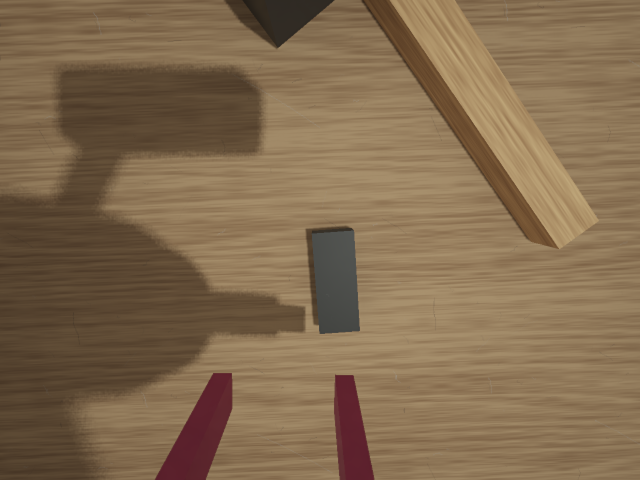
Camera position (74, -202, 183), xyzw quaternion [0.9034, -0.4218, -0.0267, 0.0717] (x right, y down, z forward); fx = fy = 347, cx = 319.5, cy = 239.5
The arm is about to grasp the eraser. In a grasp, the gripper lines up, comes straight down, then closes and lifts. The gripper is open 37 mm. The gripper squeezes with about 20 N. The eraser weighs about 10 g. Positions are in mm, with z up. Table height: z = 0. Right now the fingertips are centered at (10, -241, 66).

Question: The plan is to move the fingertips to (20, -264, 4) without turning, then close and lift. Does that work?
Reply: No

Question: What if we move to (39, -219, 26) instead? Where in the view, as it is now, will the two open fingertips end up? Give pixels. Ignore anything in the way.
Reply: (252, 268) and (332, 270)

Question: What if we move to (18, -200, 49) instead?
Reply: (175, 291) and (268, 293)

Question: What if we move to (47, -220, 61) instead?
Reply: (252, 276) and (354, 278)

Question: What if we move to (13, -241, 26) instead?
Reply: (255, 337) and (332, 339)

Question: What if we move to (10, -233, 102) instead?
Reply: (177, 454) and (320, 456)

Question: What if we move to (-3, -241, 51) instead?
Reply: (220, 392) and (311, 394)

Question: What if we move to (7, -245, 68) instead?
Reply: (235, 406) and (337, 408)
